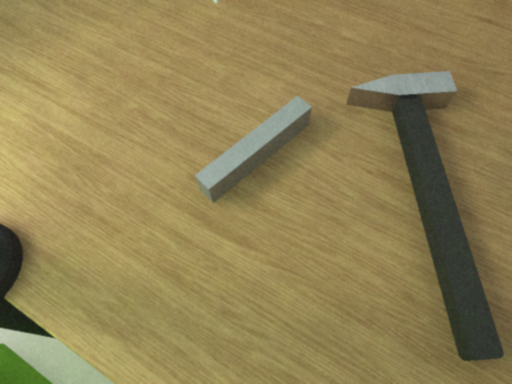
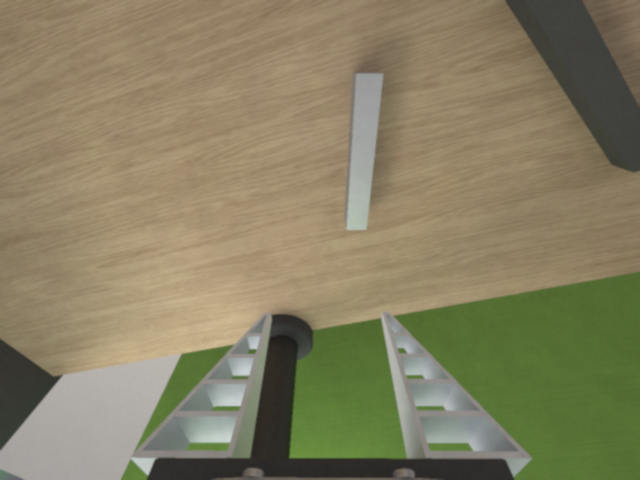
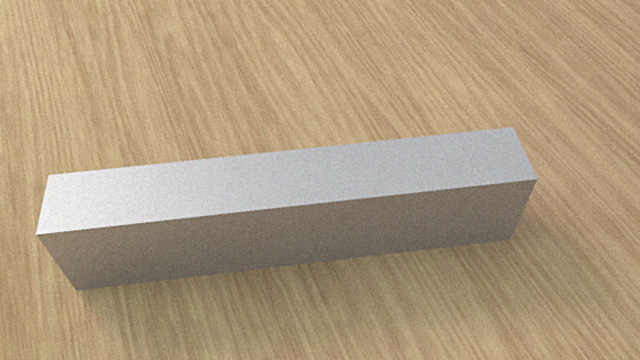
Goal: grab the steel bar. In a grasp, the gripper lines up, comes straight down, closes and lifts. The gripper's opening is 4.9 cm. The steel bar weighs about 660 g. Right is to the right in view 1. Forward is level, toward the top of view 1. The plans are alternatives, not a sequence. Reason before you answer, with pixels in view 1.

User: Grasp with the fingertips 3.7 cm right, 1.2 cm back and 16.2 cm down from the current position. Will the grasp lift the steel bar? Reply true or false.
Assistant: Open fingertips: [239, 129] and [274, 158]
Their height above the table: 2.6 cm
Way in: clear.
The fingers overlap it by 0.5 cm from their tips.
Width at the pads: 1.9 cm
Once gripped, the pads press on it head-on.
Weight: about 660 g
Center of mass: [256, 148], 0.2 cm horizontally from the middle of where it's gripped
The pads can hold that.
Answer: true

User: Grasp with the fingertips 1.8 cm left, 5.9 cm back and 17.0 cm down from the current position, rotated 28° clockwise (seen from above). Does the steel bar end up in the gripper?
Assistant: Open fingertips: [194, 169] and [204, 213]
Their height above the table: 1.7 cm
Way in: clear.
The fingers overlap it by 1.4 cm from their tips.
They meet a corner or a slope.
That's too steep for friction to hold.
Answer: No

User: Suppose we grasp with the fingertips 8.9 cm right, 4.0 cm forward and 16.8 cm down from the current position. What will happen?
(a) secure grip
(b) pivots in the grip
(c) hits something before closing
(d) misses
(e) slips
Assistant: Open fingertips: [289, 91] and [323, 117]
Their height above the table: 1.9 cm
Way in: clear.
Between the pads: nothing. They close 0.4 cm to the side of it.
Answer: d

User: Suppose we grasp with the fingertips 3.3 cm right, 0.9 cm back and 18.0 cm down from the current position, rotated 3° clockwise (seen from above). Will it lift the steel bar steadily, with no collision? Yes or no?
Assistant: Open fingertips: [238, 136] and [269, 166]
Their height above the table: 0.7 cm
Way in: clear.
The fingers overlap it by 2.4 cm from their tips.
Width at the pads: 2.0 cm
Once gripped, the pads press on it head-on.
Weight: about 660 g
Center of mass: [256, 148], 0.1 cm horizontally from the middle of where it's gripped
The pads can hold that.
Answer: Yes

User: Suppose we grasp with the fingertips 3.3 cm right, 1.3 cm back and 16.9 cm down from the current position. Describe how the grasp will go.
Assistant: Open fingertips: [236, 134] and [270, 163]
Their height above the table: 1.8 cm
Way in: clear.
The fingers overlap it by 1.3 cm from their tips.
Width at the pads: 2.0 cm
Once gripped, the pads press on it head-on.
Weight: about 660 g
Center of mass: [256, 148], 0.3 cm horizontally from the middle of where it's gripped
The pads can hold that.
Answer: It's held firmly, and lifts cleanly.

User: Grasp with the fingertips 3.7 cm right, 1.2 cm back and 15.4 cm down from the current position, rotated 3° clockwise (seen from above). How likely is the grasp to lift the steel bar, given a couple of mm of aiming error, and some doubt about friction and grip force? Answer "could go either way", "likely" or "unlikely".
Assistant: Open fingertips: [240, 123] and [273, 155]
Their height above the table: 3.3 cm
Way in: clear.
Between the pads: nothing. They close 0.2 cm short of it.
Answer: unlikely
